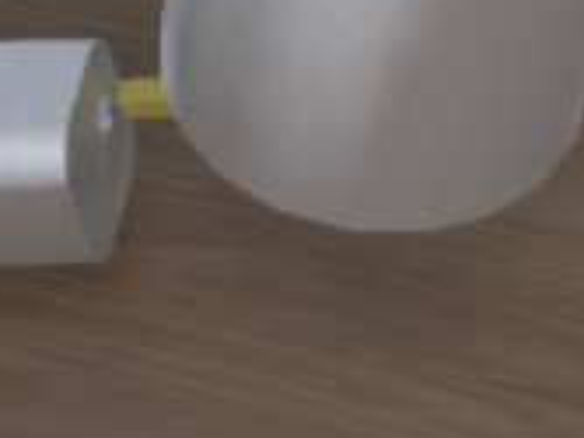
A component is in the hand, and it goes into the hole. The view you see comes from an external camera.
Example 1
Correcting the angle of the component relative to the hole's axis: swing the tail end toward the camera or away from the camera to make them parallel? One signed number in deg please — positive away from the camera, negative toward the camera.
17
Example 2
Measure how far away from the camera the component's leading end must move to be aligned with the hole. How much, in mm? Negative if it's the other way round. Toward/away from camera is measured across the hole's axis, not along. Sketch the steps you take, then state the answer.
Tip at (127, 97), hole at (104, 113)
Gap along the axis ≈ 2.3 mm
Pushed straight in, it lands at (114, 97)
Its miss has a component of 10.3 px away from the camera
Scale that way ≈ 1.81 px/mm
Offset = 10.3 / 1.81 = 5.7 mm
=> -5.7
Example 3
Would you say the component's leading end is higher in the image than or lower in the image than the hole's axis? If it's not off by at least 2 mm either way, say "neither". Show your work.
Tip at (127, 97), hole at (104, 113)
Gap along the axis ≈ 2.3 mm
Pushed straight in, it lands at (114, 97)
Its miss has a component of 15.4 px up in the image
Scale that way ≈ 5.84 px/mm
Offset = 15.4 / 5.84 = 2.6 mm
=> Higher
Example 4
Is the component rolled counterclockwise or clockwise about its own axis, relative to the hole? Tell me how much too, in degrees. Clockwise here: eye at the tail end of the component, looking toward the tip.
Hard to tell from this view: somewhere between 15° clockwise and 27° counterclockwise. A closer look or another angle would help.
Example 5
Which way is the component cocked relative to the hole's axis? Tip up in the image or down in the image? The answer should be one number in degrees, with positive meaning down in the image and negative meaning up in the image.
1
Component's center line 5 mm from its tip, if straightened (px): (156, 96)
